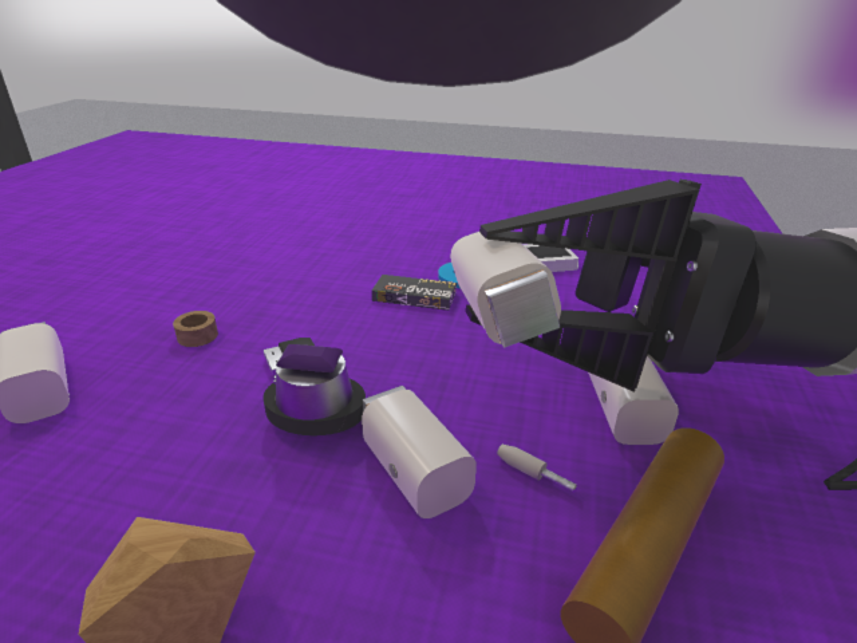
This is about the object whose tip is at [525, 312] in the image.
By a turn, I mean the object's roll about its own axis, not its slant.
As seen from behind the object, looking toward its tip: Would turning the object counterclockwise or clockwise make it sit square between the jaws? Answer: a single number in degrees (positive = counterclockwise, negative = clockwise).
+26
